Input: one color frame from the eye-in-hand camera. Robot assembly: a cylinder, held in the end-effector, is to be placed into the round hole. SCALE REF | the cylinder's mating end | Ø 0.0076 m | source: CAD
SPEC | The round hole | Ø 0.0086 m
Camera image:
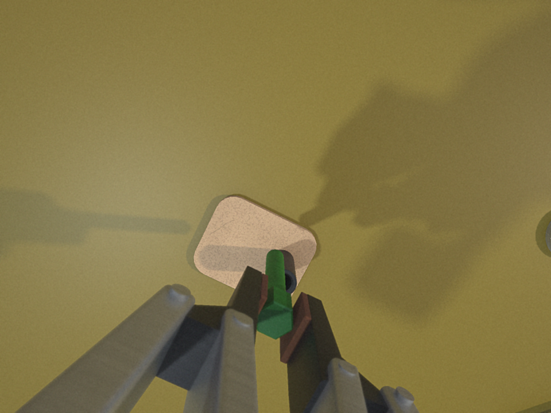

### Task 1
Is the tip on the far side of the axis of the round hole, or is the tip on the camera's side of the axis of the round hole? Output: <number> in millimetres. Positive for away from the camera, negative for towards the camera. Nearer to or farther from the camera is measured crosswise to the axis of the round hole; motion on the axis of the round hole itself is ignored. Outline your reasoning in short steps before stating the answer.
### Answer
Tip at (274, 257), round hole at (282, 283)
Gap along the axis ≈ 4.6 mm
Pushed straight in, it lands at (274, 254)
Its miss has a component of 29.4 px towards the camera
Scale that way ≈ 2.11 px/mm
Offset = 29.4 / 2.11 = 13.9 mm
Answer: -13.9

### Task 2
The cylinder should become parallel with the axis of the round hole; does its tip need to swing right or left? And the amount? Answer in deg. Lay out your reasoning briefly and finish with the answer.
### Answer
Tip at (274, 257)
50 mm back along its center line: (274, 306)
If it were straight, that would be at (274, 306)
The difference has a component of 0.0 px left
At about 3.12 px/mm, that's 0.0 / 3.12 = 0.0 mm
Its back end leans asin(0.0 / 50) = 0° that way
Answer: 0°

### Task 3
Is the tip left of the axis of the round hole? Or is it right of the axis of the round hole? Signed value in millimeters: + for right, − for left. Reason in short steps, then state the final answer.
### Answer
Tip at (274, 257), round hole at (282, 283)
Gap along the axis ≈ 4.6 mm
Pushed straight in, it lands at (274, 254)
Its miss has a component of 6.6 px left
Scale that way ≈ 2.22 px/mm
Offset = 6.6 / 2.22 = 3.0 mm
Answer: -3.0

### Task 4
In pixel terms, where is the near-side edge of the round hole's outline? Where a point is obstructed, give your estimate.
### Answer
(282, 274)

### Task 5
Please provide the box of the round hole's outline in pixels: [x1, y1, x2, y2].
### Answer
[272, 274, 291, 292]

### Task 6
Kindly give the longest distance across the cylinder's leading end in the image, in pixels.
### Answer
15 px

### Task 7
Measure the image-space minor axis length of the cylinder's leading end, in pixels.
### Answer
14 px

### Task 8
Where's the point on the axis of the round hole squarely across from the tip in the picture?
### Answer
(282, 287)

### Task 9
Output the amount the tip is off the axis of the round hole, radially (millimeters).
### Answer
14.2 mm
